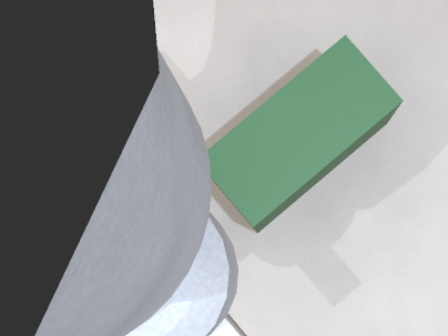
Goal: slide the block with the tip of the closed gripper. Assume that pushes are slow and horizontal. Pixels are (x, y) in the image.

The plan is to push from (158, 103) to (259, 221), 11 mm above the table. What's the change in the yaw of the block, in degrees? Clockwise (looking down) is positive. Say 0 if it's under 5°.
-43
